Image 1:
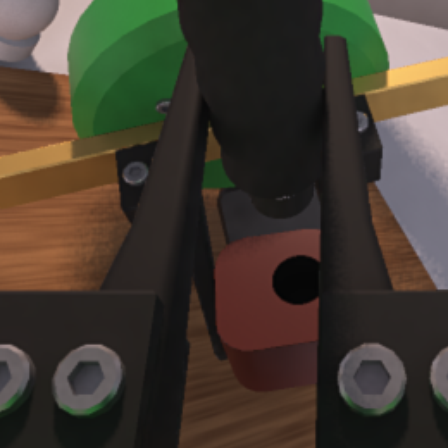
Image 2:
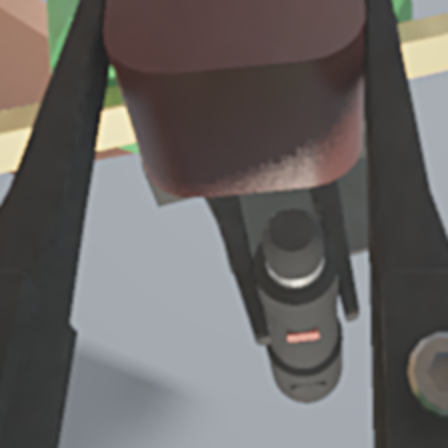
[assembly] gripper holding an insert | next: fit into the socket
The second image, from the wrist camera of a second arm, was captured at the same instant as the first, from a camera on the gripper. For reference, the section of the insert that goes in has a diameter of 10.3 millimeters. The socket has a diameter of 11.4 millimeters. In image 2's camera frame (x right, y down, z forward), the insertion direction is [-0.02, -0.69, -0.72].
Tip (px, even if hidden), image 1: [283, 197]
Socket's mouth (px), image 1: [299, 279]
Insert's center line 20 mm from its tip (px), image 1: [271, 131]
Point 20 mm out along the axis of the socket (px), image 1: [290, 226]
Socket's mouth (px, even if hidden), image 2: [282, 110]
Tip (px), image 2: [291, 230]
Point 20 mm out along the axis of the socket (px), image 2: [290, 199]
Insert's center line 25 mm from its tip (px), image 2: [297, 282]
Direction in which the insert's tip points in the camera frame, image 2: [-0.01, -0.58, -0.82]
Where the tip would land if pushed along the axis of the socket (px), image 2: [277, 77]
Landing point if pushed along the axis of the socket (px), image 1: [301, 305]
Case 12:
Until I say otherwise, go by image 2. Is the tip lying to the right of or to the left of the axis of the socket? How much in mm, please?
0.2 mm left
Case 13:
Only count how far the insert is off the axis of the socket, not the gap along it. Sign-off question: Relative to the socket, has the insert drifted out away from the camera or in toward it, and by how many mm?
Out away from the camera, 5.8 mm
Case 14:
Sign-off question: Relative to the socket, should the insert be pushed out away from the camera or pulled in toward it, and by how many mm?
In toward the camera, 5.8 mm
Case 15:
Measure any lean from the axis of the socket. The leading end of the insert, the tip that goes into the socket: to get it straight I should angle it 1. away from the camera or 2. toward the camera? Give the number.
1
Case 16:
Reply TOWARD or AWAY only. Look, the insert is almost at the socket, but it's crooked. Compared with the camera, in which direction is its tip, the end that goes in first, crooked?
TOWARD
